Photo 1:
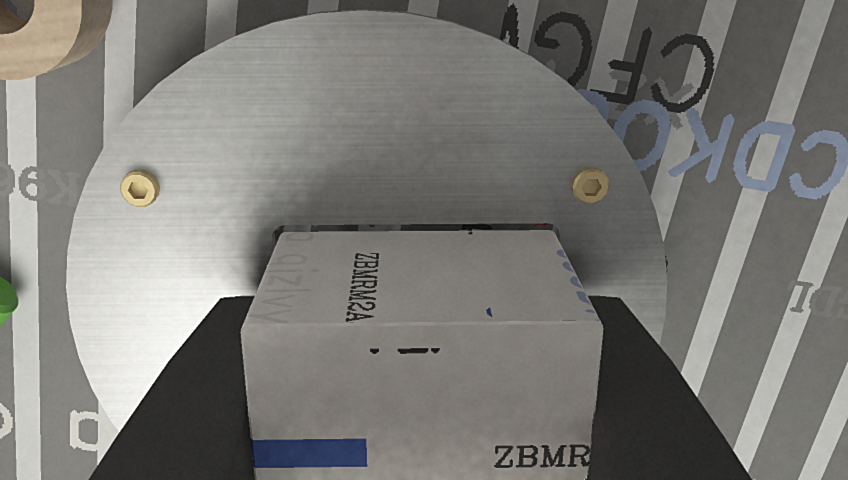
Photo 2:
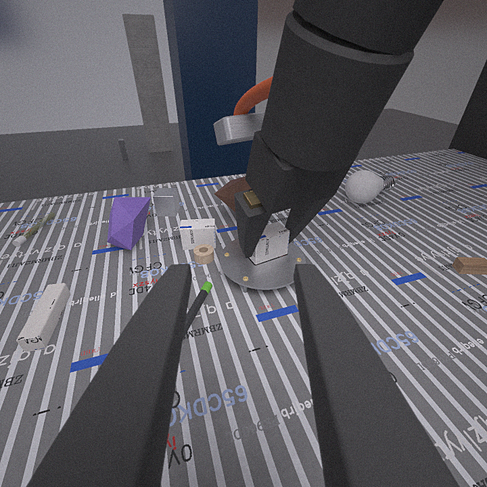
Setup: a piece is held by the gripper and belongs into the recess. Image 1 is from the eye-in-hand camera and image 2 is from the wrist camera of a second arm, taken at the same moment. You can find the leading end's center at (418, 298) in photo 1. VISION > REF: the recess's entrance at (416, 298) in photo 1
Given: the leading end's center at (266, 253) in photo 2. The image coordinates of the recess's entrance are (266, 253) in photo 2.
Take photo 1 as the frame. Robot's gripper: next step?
It's lined up and straight, so push it straight in.

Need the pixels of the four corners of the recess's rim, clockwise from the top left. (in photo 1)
(270, 225), (560, 223), (550, 364), (281, 368)

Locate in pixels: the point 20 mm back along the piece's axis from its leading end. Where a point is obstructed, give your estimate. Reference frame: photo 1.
(420, 360)

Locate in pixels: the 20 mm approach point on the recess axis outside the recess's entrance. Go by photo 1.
(419, 359)

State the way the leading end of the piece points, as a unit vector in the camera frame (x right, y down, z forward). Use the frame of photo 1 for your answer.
[-0.02, -0.37, 0.93]

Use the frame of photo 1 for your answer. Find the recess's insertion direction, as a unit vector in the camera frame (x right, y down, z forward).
[-0.02, -0.37, 0.93]

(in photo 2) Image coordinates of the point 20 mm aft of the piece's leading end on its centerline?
(267, 239)

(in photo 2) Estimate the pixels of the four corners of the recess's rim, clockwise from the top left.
(244, 253), (276, 243), (288, 254), (254, 265)

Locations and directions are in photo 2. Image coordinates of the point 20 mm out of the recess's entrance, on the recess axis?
(267, 240)

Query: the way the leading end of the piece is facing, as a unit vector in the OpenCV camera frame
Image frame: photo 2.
[0.00, 0.81, 0.59]

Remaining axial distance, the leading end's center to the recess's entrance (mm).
0 mm

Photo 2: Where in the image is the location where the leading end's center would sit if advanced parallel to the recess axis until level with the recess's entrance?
(266, 253)

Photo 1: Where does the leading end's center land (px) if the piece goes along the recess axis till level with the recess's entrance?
(417, 297)

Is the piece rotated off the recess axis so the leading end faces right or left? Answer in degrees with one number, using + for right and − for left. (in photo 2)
0
